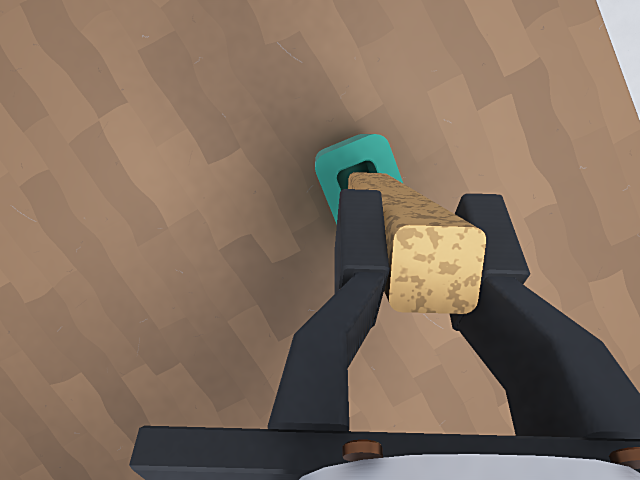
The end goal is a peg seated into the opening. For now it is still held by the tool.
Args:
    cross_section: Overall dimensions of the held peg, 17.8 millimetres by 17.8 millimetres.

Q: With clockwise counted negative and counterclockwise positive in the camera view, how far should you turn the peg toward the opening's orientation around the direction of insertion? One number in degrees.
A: +24°
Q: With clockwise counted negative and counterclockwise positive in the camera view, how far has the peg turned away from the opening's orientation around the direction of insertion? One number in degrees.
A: -24°
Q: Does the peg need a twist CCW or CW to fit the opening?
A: It needs a 24° twist CCW.
